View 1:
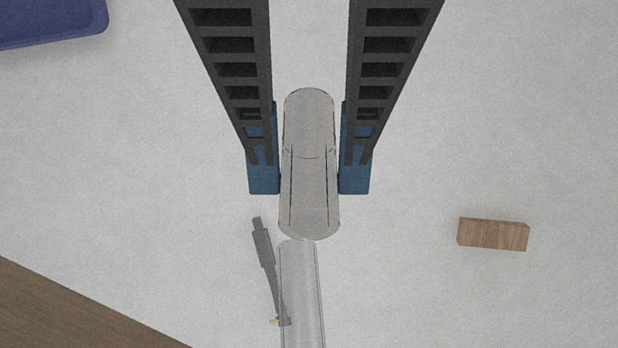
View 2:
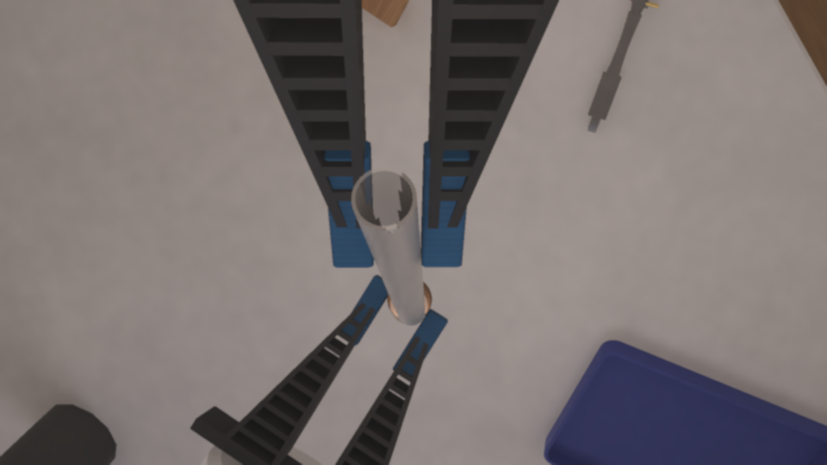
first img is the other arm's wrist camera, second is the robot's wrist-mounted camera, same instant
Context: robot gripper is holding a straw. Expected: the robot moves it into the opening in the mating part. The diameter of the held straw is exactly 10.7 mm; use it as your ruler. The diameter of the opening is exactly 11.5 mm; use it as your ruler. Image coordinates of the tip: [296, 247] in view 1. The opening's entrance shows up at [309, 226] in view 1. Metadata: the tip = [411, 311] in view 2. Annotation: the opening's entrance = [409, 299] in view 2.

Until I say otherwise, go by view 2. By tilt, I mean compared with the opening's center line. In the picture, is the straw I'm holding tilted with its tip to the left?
No
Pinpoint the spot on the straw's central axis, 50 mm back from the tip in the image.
[406, 291]
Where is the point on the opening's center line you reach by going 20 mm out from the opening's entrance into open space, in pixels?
[410, 295]
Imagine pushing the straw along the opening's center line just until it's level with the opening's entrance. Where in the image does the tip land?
[411, 312]
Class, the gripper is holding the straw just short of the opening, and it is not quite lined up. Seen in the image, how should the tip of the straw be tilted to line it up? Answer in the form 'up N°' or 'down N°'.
up 5°
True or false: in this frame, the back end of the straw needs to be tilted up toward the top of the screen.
False
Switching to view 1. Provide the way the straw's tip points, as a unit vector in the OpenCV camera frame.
[-0.08, -0.82, 0.57]
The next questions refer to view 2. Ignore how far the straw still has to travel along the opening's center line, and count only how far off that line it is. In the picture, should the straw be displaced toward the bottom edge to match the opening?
No
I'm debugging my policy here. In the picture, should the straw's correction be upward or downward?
Upward
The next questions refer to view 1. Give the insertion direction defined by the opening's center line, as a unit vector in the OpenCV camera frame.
[0.00, -0.79, 0.61]
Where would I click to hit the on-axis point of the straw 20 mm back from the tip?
[301, 321]
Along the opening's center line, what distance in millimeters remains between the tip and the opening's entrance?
9 mm
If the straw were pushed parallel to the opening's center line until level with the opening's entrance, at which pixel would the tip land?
[297, 218]
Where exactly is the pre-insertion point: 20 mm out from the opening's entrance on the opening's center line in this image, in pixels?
[309, 291]
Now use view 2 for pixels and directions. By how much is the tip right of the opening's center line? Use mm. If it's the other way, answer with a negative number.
1
